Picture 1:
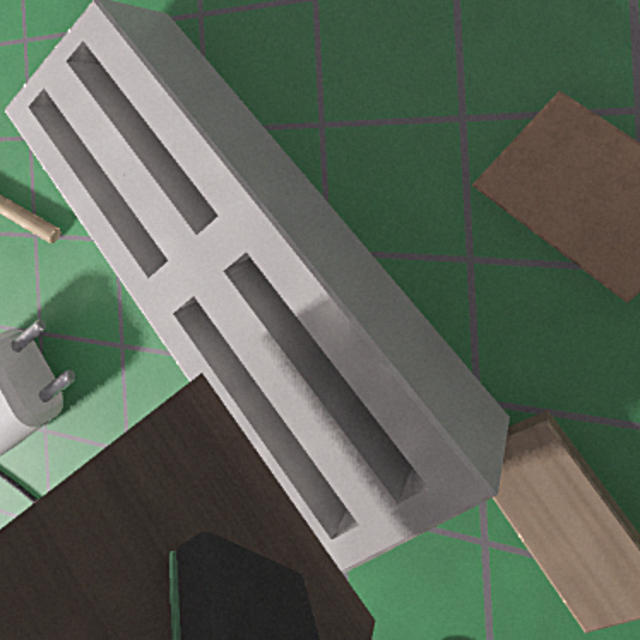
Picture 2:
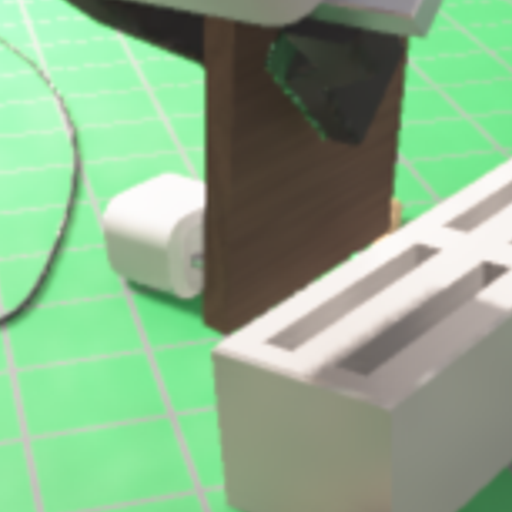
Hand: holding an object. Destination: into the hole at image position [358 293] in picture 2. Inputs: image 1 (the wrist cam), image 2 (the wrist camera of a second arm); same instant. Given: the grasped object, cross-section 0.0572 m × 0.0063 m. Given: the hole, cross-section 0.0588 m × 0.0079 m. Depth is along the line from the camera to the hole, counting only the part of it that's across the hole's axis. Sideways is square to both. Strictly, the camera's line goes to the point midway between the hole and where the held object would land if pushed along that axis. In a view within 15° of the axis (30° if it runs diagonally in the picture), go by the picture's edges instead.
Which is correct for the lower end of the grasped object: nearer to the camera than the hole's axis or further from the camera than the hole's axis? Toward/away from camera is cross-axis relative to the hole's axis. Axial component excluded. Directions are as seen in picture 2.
nearer
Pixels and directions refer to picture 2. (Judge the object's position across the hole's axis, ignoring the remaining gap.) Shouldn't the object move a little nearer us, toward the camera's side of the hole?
No
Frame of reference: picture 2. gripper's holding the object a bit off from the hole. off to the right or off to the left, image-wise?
to the left
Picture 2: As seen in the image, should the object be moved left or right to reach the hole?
Right
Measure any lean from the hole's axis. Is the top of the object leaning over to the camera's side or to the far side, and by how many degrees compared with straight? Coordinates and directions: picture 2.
To the camera's side, 5 degrees.
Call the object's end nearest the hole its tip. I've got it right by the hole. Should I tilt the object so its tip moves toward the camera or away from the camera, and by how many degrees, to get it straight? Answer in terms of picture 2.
Tip toward the camera, 5°
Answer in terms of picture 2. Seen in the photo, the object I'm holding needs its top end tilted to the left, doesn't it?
Yes
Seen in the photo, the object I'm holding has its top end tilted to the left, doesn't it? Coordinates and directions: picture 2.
No
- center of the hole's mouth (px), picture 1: (259, 411)
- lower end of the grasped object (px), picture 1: (272, 495)
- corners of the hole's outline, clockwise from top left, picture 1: (172, 313), (193, 295), (359, 525), (331, 540)
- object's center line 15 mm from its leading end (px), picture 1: (253, 528)
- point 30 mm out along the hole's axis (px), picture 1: (201, 471)
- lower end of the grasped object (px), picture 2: (302, 277)
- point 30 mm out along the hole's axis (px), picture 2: (354, 160)
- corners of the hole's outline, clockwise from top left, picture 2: (261, 342), (416, 241), (445, 249), (292, 352)
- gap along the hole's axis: 8 mm
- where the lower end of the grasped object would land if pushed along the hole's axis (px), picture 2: (304, 313)
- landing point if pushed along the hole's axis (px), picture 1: (285, 477)
